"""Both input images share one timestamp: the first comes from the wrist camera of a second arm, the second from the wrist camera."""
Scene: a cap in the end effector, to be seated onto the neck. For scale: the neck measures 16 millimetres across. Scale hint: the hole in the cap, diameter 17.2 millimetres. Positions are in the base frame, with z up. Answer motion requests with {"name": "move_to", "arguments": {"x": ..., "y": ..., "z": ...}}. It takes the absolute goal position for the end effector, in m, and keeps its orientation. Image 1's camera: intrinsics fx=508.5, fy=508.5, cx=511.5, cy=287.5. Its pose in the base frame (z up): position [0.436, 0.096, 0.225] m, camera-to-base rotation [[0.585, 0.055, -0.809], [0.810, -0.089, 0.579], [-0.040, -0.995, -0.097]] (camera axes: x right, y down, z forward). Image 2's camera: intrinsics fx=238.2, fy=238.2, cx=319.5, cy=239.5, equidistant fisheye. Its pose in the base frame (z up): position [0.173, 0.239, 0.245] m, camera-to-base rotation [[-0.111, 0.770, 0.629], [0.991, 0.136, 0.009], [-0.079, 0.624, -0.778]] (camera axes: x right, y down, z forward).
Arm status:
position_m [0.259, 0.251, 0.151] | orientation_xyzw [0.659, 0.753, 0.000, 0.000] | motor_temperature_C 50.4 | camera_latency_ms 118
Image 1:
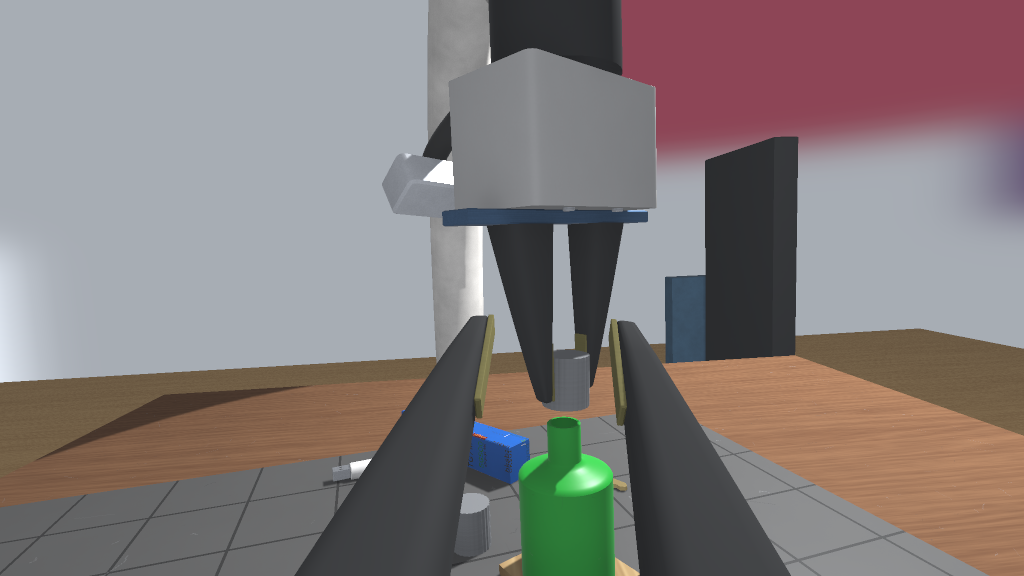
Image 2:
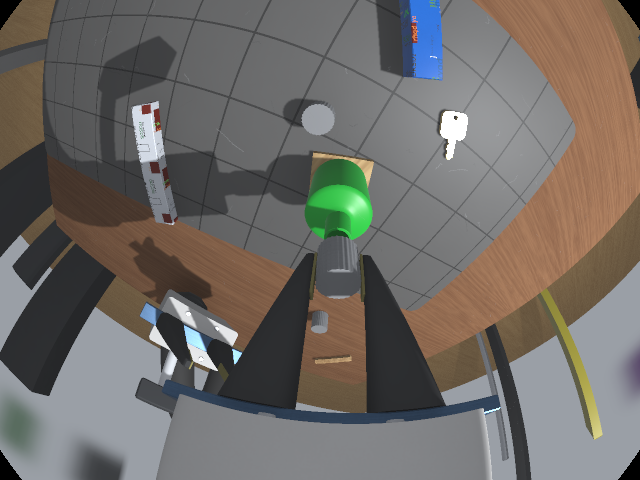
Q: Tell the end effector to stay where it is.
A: {"name": "move_to", "arguments": {"x": 0.259, "y": 0.251, "z": 0.151}}
